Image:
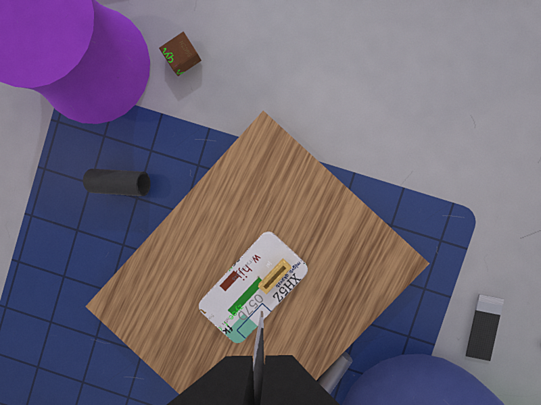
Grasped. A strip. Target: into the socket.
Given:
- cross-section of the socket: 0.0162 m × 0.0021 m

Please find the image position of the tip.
(258, 330)

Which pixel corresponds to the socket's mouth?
(274, 277)

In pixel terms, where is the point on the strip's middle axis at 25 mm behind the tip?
(258, 390)

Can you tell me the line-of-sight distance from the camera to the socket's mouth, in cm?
13.4 cm

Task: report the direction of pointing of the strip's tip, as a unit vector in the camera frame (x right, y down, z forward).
[-0.06, -0.08, 1.00]

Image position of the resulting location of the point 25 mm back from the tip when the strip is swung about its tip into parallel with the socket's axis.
(250, 385)

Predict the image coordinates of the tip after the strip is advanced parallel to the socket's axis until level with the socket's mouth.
(265, 286)

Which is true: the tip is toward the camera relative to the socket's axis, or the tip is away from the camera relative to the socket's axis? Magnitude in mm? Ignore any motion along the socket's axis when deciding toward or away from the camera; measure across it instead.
Away, 5.3 mm

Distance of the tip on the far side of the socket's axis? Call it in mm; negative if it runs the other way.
5.3

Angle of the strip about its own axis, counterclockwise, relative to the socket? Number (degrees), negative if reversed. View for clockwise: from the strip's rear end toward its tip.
33

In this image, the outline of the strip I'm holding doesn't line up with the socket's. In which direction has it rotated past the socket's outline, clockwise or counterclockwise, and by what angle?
Counterclockwise, 33°.

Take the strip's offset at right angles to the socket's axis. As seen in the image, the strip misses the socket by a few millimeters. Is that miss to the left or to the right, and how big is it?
To the left, 4.7 mm

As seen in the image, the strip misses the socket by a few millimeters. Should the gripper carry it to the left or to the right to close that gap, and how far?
To the right, 4.7 mm

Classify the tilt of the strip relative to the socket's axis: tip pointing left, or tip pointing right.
Left

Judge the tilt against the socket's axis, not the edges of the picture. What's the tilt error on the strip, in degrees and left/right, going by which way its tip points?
5° left
